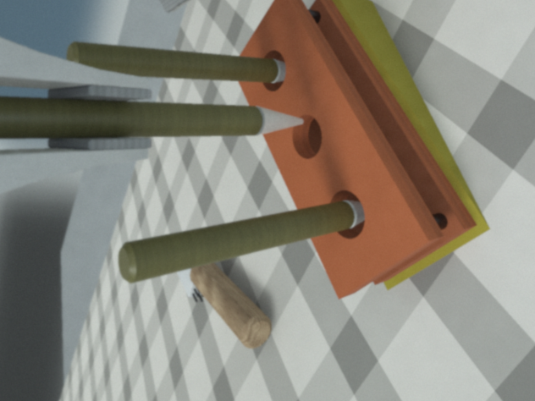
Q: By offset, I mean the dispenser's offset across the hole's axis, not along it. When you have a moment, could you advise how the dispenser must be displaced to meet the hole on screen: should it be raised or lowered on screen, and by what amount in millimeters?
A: Lowered, 5.0 mm
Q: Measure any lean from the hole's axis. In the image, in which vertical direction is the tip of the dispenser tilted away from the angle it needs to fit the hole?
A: Down
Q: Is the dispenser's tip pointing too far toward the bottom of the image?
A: Yes
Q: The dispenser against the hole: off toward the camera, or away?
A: toward the camera
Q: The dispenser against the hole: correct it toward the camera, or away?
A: away
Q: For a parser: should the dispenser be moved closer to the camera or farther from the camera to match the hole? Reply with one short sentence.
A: It should be moved farther from the camera.
